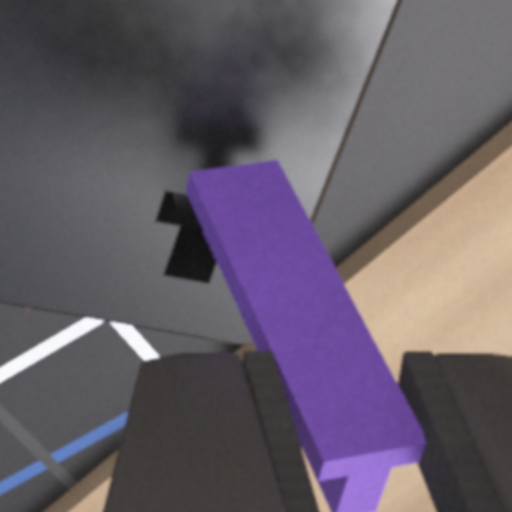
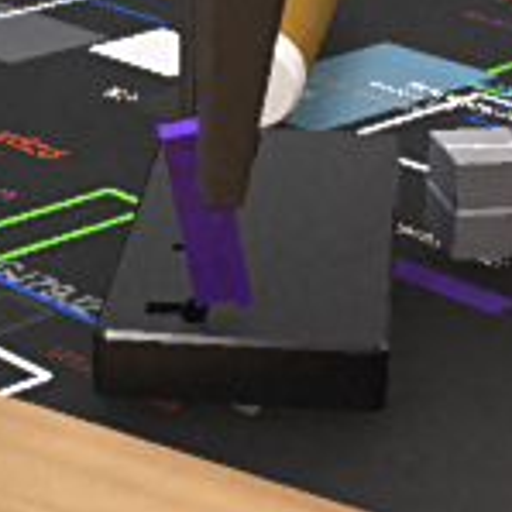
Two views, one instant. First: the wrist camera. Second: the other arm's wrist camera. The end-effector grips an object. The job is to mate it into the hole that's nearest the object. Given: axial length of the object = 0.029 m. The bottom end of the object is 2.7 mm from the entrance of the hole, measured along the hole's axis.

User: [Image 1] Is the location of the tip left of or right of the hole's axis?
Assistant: Right
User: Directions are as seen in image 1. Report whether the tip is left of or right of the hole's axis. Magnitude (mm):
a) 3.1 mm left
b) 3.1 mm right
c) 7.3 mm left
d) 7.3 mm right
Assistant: b
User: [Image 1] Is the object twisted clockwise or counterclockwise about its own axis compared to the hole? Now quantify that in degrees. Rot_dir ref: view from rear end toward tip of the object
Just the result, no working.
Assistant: Counterclockwise, 12°
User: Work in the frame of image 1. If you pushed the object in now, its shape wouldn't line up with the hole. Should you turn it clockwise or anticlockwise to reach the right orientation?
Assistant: Turn it clockwise.
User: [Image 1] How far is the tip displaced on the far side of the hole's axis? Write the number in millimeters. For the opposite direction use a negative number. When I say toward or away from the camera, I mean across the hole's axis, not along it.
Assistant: -5.7
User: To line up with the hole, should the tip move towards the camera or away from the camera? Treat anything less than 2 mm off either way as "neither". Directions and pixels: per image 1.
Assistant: Away
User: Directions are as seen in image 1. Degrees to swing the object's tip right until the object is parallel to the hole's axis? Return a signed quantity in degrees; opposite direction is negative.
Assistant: 9
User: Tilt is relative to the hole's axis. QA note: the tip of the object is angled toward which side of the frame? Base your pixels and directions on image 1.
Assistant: Left
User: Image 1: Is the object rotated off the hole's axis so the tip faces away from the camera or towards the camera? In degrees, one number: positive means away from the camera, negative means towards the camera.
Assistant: -15
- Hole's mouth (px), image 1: [200, 240]
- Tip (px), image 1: [227, 198]
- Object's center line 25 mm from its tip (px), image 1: [342, 435]
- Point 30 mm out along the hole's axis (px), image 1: [251, 481]
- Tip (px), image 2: [221, 294]
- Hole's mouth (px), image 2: [176, 309]
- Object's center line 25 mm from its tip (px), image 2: [193, 152]
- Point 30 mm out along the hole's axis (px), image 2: [179, 112]
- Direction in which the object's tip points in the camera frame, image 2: [0.17, 0.79, 0.59]
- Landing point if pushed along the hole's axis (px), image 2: [221, 311]
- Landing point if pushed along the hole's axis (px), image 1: [222, 181]
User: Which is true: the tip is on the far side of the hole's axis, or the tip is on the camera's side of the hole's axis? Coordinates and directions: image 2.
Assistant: Camera's side
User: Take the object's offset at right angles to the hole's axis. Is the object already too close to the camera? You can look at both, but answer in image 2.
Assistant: Yes
